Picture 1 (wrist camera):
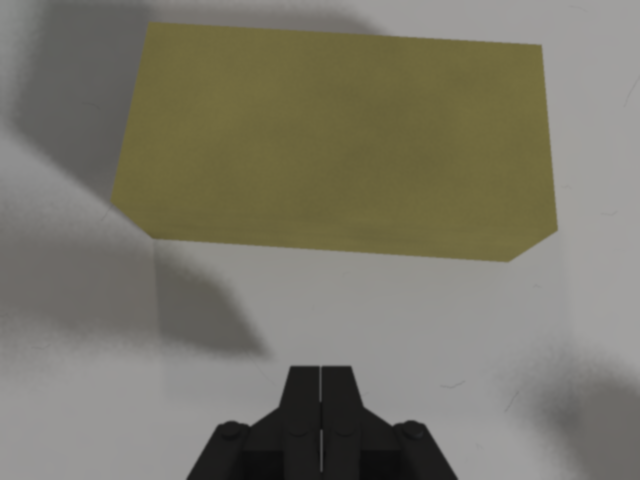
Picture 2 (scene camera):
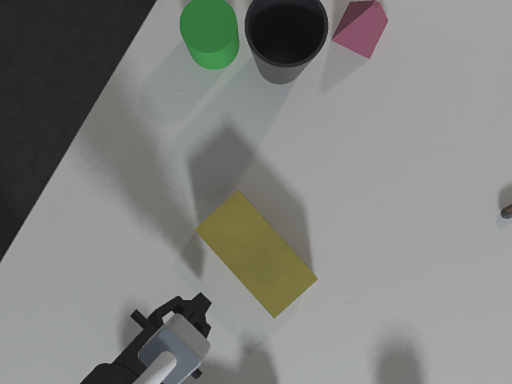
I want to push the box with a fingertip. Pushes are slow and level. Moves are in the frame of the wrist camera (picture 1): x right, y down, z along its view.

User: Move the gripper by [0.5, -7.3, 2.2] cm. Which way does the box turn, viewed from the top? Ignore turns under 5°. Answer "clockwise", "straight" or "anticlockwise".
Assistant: straight

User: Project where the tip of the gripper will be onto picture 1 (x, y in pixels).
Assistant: [336, 150]
